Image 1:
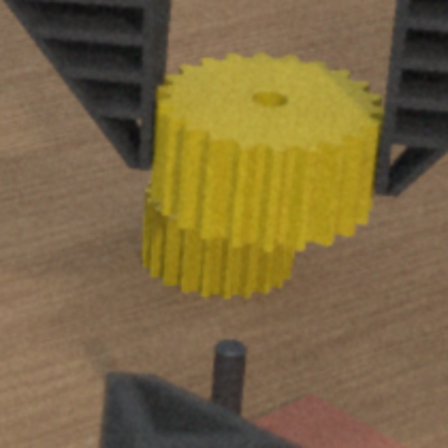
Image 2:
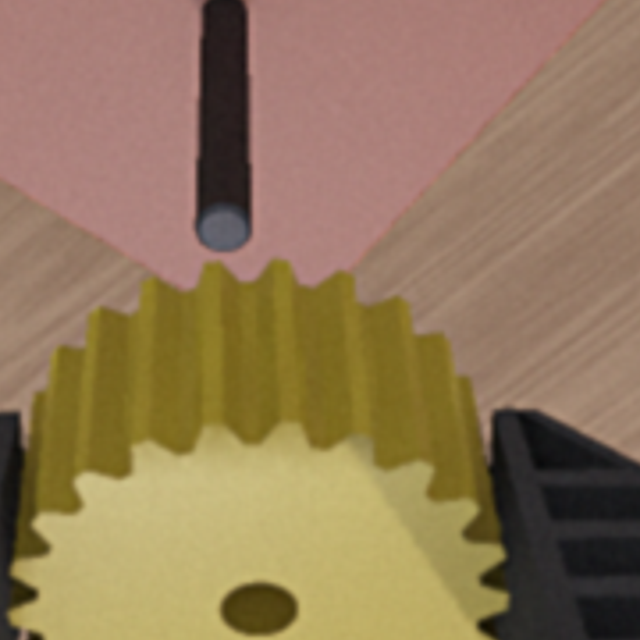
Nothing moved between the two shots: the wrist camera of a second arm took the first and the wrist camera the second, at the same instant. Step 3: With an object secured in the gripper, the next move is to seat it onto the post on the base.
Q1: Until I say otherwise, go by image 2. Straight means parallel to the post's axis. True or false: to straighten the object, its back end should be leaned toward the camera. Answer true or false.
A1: true
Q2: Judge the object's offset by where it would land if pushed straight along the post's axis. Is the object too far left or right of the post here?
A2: right
